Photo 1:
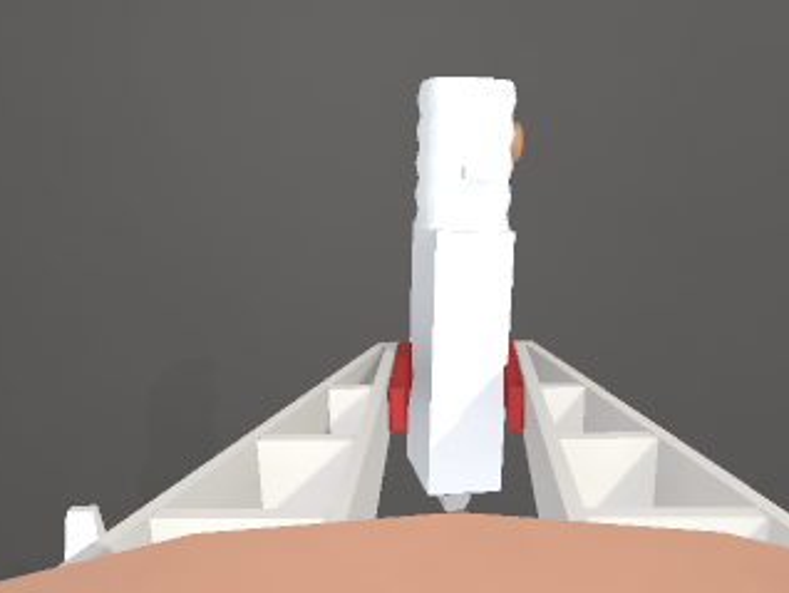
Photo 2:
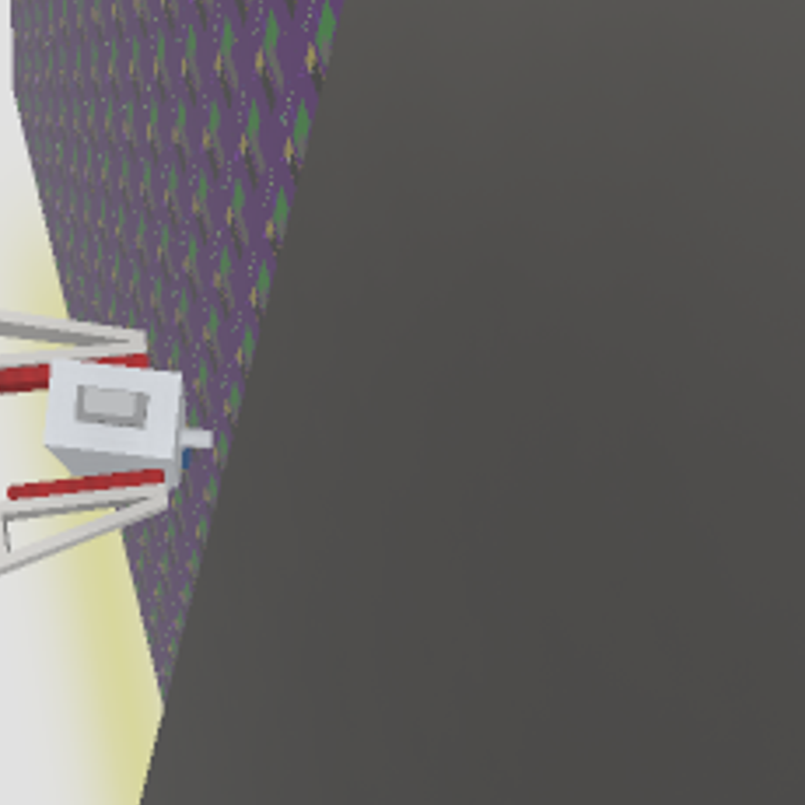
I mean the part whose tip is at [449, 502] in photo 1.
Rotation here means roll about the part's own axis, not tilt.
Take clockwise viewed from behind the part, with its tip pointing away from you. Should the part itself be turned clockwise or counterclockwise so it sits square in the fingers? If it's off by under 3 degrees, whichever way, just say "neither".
clockwise
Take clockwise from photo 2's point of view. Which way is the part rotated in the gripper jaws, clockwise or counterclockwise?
clockwise
